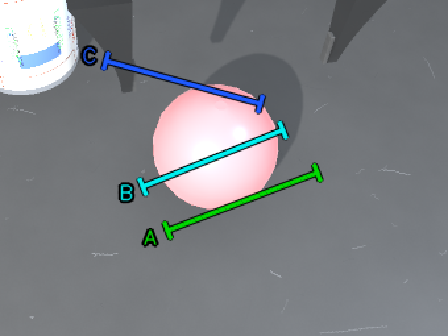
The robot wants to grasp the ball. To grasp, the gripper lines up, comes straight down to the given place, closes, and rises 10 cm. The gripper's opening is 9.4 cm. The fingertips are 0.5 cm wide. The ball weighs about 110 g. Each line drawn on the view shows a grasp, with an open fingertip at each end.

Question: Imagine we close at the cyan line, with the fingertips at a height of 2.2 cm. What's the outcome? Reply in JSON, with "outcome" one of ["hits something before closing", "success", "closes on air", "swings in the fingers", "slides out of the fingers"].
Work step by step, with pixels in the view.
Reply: Open fingertips: (142, 186) and (282, 130)
Way in: clear.
The fingers overlap it by 4.8 cm from their tips.
Width at the pads: 7.0 cm
Once gripped, the pads press on it head-on.
Weight: about 110 g
Center of mass: (214, 146), 0.1 cm horizontally from the middle of where it's gripped
The pads can hold that.
Answer: {"outcome": "success"}
